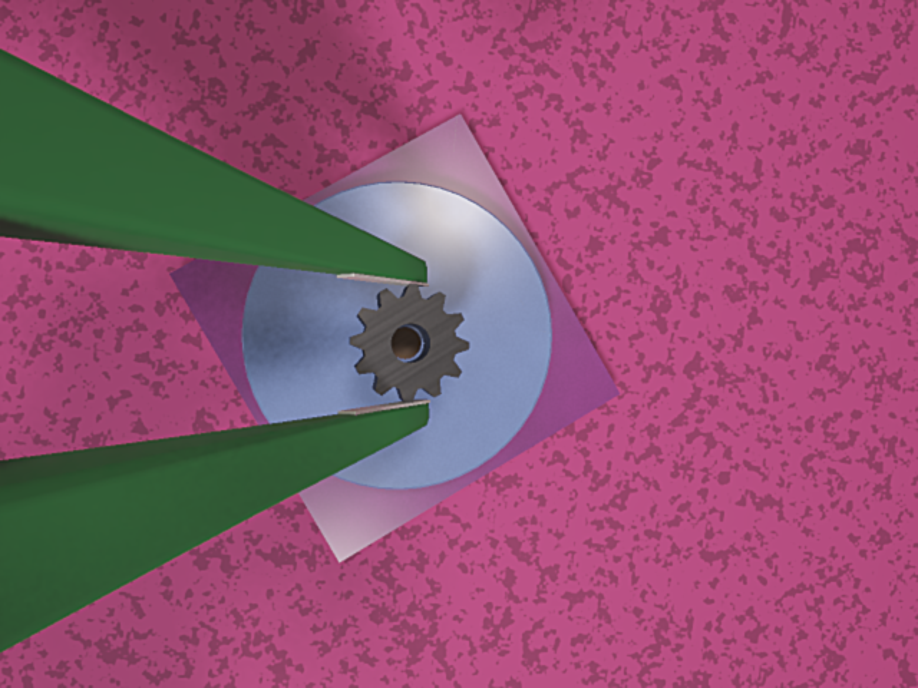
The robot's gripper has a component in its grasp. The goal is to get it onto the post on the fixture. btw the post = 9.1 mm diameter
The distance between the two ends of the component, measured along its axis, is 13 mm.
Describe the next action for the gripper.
Tilt the component's rear end 6 deg left, pivoting on its leading end. Then slide it straight on.
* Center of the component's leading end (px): [405, 343]
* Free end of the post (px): [405, 343]
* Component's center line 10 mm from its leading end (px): [409, 343]
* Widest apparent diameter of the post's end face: 33 px
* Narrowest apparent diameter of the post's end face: 32 px
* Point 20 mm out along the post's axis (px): [404, 343]
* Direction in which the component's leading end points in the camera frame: [-0.20, 0.02, 0.98]
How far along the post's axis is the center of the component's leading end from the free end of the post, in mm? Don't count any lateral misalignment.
Unclear when looking along the axis: about 0 to 18 mm. A look from the side would settle it.
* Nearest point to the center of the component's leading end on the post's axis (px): [404, 343]
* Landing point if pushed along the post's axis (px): [405, 343]
